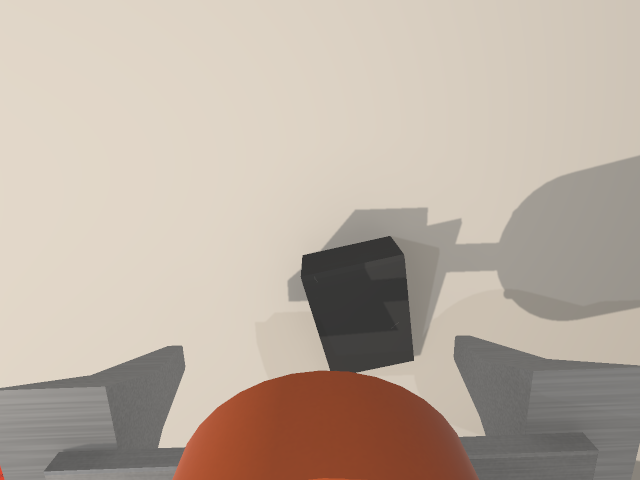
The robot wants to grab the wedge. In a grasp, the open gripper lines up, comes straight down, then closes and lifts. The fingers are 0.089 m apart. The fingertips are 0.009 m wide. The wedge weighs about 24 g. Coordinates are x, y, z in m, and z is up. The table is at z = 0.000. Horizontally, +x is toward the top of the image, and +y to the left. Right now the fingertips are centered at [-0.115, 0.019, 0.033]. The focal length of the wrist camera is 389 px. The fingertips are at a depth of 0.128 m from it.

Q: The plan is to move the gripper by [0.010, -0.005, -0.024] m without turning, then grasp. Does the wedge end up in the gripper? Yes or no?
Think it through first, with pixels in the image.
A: Open fingertips: [214, 297] and [447, 289]
Their height above the table: 0.009 m
Way in: clear.
The fingers overlap it by 0.012 m from their tips.
Width at the pads: 0.037 m
Once gripped, the pads press on it about 10° from head-on.
Weight: about 24 g
Center of mass: [358, 300], 0.004 m horizontally from the middle of where it's gripped
The pads can hold that.
Answer: Yes
